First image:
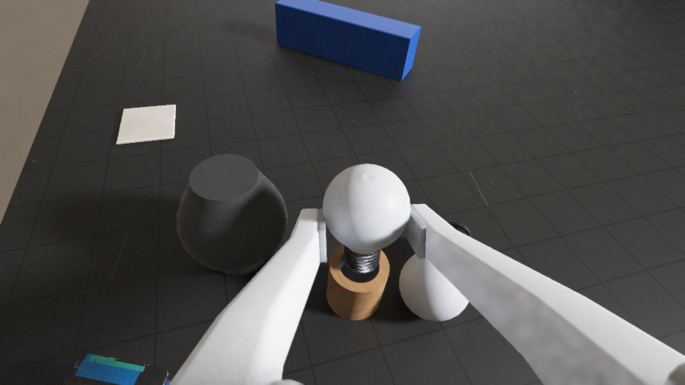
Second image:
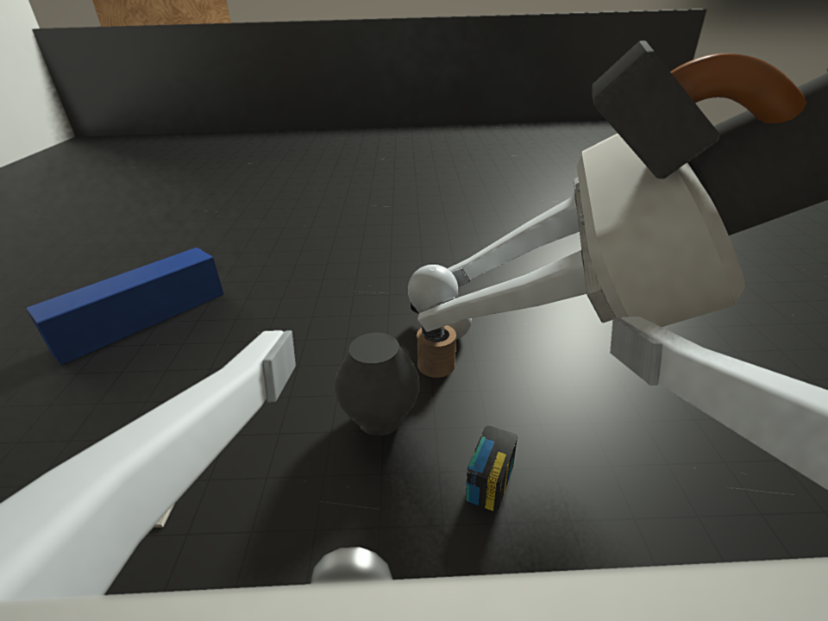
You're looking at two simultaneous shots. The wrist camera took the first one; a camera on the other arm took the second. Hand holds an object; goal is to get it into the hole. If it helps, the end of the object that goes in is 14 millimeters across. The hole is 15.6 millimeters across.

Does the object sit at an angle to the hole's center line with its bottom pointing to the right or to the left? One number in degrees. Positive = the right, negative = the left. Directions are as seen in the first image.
+4
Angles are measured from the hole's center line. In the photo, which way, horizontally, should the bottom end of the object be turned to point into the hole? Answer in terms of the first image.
Left
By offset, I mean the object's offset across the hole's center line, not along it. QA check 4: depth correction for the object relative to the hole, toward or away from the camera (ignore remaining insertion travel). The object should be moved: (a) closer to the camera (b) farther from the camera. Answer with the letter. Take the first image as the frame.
a
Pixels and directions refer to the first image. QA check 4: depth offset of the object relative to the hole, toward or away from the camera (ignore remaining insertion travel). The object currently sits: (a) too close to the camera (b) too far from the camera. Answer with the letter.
b
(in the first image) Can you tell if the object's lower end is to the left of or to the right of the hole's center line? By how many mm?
0.3 mm right
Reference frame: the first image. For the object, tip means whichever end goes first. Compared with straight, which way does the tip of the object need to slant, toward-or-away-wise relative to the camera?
Toward the camera
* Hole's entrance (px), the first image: x=359, y=264
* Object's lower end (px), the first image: x=361, y=258
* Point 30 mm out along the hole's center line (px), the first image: x=369, y=214
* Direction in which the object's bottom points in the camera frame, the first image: [0.01, 0.67, 0.74]
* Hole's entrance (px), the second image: x=436, y=334
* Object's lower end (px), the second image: x=433, y=332
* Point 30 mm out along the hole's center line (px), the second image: x=436, y=291
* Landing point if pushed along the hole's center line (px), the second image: x=433, y=333
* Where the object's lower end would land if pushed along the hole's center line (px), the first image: x=361, y=259
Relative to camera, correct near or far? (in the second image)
Near
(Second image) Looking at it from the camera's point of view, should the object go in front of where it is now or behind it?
front
